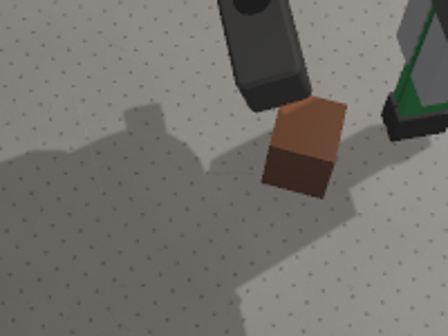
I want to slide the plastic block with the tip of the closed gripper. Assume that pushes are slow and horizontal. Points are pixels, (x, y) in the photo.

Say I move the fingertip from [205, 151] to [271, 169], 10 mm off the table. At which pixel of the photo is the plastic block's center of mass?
[303, 144]

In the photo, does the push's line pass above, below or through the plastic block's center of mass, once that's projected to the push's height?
Below it

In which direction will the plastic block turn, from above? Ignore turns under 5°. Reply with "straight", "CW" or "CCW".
CCW
